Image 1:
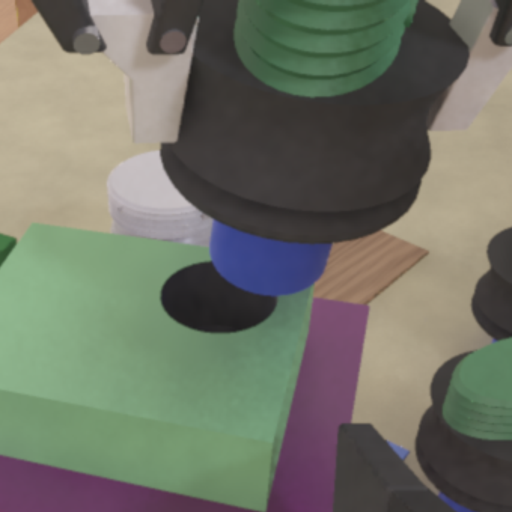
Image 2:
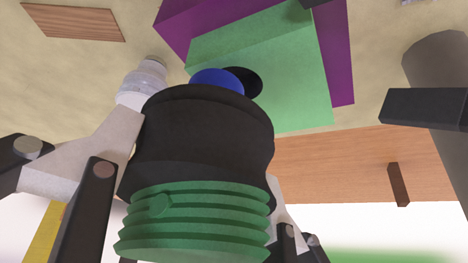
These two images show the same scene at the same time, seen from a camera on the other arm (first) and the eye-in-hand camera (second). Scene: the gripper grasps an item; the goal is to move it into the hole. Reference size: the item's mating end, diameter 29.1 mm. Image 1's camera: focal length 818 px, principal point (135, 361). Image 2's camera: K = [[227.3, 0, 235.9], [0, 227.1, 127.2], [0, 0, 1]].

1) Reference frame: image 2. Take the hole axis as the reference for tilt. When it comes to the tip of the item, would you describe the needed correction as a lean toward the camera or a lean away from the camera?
Toward

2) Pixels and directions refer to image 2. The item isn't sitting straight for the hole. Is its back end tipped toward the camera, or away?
Toward

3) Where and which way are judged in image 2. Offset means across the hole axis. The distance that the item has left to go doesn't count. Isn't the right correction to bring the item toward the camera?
No

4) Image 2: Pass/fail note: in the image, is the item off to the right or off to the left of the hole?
Off to the left

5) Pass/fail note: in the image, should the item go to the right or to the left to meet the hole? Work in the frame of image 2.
To the right
